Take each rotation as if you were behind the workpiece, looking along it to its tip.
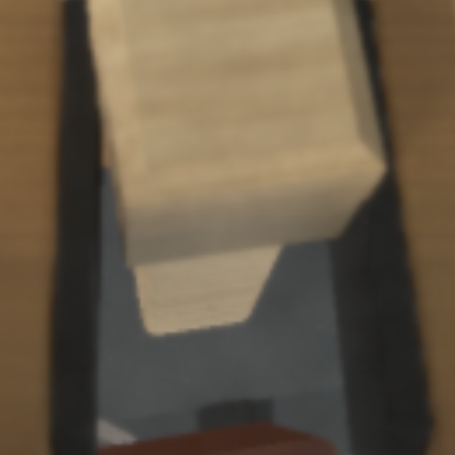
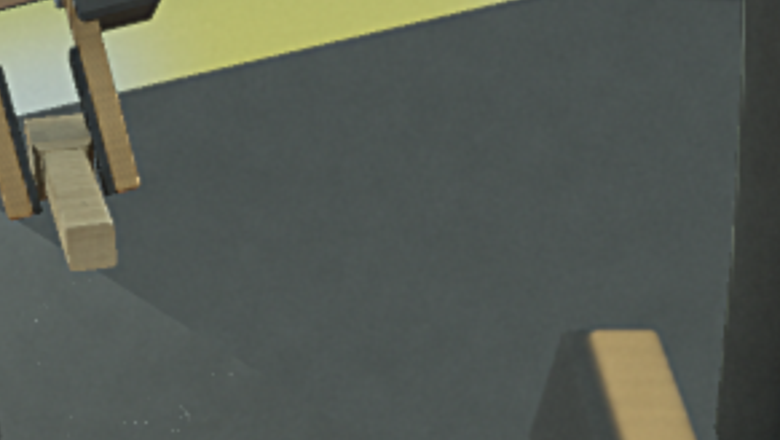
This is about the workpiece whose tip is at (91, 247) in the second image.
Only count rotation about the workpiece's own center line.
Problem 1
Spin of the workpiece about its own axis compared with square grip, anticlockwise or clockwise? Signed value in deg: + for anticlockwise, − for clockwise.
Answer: 9
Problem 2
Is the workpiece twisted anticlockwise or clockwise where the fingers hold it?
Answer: Anticlockwise
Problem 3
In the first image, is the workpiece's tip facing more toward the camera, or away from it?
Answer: Away
